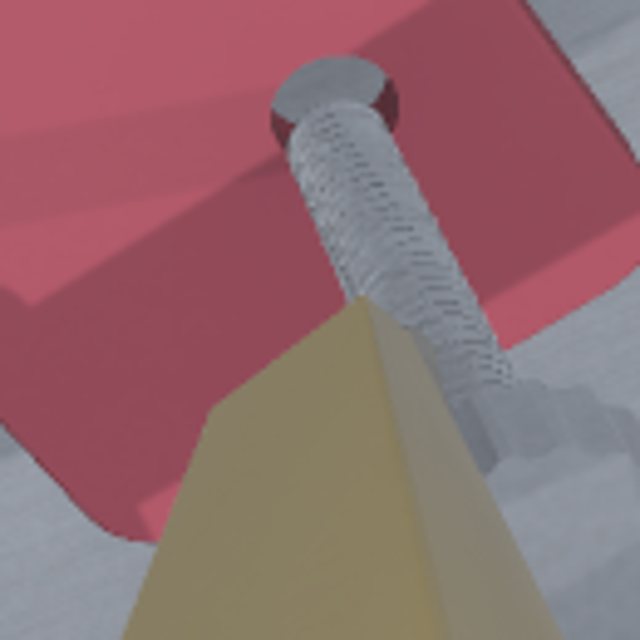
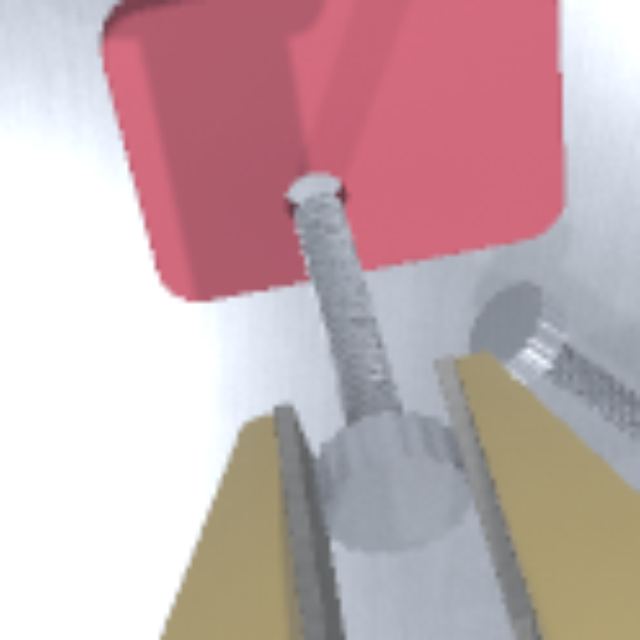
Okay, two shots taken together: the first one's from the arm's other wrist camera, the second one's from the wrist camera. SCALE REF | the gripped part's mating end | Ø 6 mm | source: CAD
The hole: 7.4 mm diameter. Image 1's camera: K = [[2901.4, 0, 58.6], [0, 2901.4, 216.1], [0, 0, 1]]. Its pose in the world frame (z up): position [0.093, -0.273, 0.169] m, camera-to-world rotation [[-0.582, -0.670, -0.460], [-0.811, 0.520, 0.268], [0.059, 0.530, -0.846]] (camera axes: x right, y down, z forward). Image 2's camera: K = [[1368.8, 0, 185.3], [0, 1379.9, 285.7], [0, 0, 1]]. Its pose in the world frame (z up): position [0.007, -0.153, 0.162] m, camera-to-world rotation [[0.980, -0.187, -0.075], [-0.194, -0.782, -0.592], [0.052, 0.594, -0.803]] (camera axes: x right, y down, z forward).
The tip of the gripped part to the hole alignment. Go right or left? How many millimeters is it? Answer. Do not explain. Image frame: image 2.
0.1 mm right
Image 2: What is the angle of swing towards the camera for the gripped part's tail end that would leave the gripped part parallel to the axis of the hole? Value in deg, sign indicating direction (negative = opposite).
5.7
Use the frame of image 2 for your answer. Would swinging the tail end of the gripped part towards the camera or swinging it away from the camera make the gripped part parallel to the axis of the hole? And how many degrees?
5.7° towards
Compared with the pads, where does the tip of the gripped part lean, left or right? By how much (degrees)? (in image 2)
1.1° left
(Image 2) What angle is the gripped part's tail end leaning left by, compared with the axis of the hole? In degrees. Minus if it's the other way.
-1.3
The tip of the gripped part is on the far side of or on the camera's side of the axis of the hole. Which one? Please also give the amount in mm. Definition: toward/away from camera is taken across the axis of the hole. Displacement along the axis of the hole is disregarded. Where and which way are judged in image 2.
0.4 mm to the camera's side
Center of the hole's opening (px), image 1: [335, 112]
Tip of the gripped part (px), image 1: [337, 145]
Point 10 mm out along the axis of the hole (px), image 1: [360, 204]
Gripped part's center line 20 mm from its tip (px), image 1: [419, 319]
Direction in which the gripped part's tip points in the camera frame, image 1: [-0.12, -0.46, 0.88]
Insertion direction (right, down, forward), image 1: [-0.06, -0.53, 0.85]
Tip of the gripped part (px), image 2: [318, 212]
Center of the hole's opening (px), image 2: [316, 200]
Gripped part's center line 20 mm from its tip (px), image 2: [350, 330]
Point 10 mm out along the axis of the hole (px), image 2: [327, 249]
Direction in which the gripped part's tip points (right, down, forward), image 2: [-0.10, -0.66, 0.74]
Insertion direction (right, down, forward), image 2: [-0.05, -0.59, 0.80]
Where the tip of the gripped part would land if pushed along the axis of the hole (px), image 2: [315, 197]
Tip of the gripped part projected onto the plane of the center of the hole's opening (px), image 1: [329, 117]
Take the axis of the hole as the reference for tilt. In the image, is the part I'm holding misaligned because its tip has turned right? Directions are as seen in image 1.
No
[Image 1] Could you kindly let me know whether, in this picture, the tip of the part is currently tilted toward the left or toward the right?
The tip is tilted toward the left.
